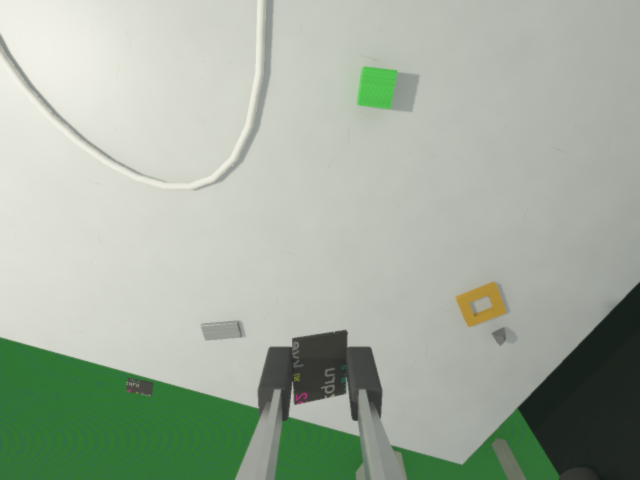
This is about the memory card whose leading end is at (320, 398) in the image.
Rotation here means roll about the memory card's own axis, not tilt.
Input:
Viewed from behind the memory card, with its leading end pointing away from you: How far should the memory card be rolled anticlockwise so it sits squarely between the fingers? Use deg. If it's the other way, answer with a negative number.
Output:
-16

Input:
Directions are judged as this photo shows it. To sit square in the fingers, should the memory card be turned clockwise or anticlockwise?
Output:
Clockwise

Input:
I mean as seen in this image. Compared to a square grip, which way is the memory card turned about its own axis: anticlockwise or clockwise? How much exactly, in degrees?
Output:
Anticlockwise, 16°

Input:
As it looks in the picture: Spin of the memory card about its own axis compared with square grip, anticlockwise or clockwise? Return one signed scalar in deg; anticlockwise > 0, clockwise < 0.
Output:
+16
